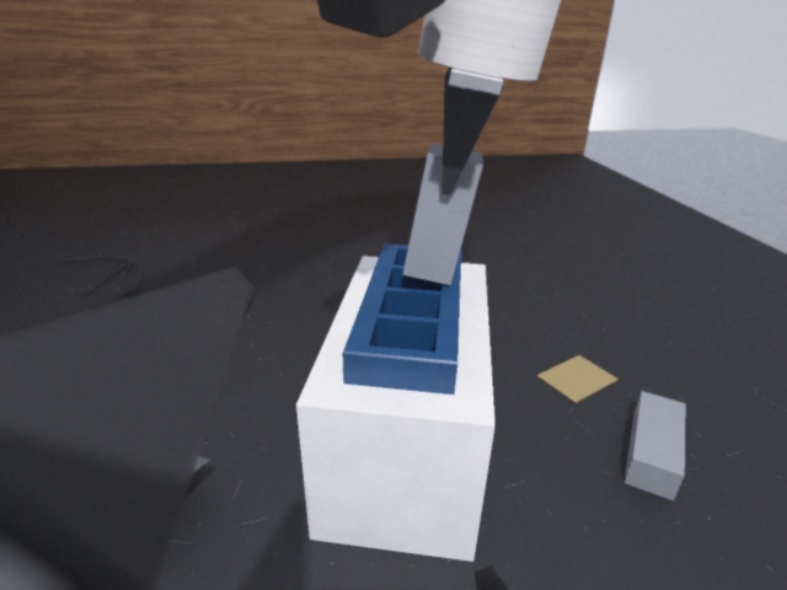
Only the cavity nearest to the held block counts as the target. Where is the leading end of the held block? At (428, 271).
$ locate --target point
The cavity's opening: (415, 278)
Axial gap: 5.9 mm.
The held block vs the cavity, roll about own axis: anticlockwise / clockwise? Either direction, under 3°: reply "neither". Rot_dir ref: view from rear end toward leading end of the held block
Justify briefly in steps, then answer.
Across its leading end, its midline runs from (404, 266) to (451, 276)
Matched to the cavity, that would run from (404, 266) to (451, 276)
So it's rolled about 0°
So: neither
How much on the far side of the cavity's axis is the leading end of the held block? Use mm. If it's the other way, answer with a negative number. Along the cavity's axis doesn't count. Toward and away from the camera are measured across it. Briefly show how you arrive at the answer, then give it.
Leading end at (428, 271), cavity at (415, 278)
Gap along the axis ≈ 5.9 mm
Pushed straight in, it lands at (427, 279)
Its miss has a component of 0.0 px nearer to the camera
Scale that way ≈ 0.72 px/mm
Offset = 0.0 / 0.72 = 0.0 mm
So: 0.0
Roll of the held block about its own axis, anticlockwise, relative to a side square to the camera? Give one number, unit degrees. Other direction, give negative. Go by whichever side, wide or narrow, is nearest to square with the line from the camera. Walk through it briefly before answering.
Across its leading end, its midline runs from (404, 266) to (451, 276)
Square to the camera, that would run from (405, 265) to (451, 276)
So it's rolled about 2° anticlockwise
So: +2
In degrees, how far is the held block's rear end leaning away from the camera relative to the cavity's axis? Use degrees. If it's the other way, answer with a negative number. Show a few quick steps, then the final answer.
If it were straight, the held block would be seen about 64° from end-on
It's seen about 62° from end-on
Its rear end leans 64 - 62 = 2° nearer to the camera, so its leading end points further from the camera
So: -2
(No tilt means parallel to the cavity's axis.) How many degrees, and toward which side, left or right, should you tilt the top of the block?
9 degrees, left
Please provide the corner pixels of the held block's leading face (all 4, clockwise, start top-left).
(407, 257), (451, 267), (450, 285), (402, 275)
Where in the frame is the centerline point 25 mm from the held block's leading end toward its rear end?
(436, 235)
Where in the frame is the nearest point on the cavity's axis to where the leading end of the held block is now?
(416, 270)
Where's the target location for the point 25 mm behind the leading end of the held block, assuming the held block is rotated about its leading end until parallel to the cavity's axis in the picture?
(430, 234)
